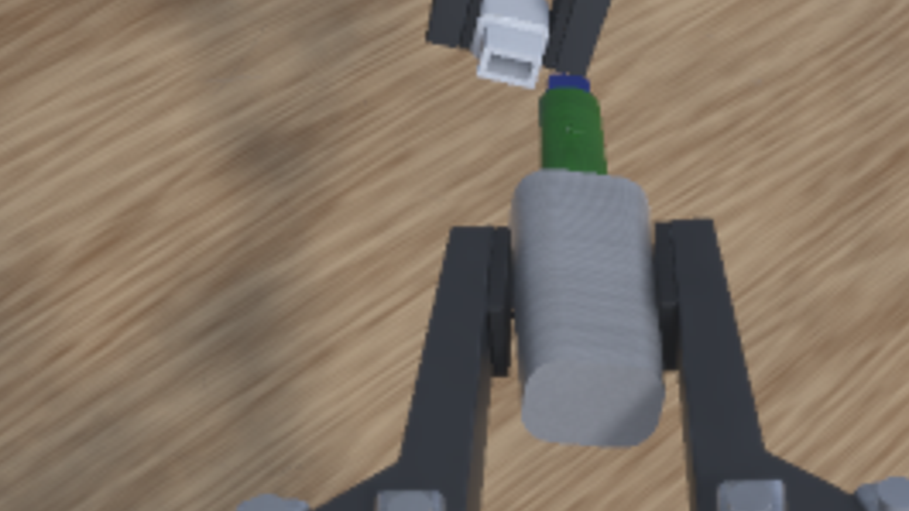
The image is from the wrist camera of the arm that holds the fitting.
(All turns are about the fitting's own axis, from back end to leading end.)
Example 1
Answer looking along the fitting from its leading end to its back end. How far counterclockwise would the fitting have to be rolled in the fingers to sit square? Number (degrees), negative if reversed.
-11
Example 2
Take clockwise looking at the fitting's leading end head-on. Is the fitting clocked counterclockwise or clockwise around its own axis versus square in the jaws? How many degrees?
counterclockwise, 11°
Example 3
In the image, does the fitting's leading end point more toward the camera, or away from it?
away
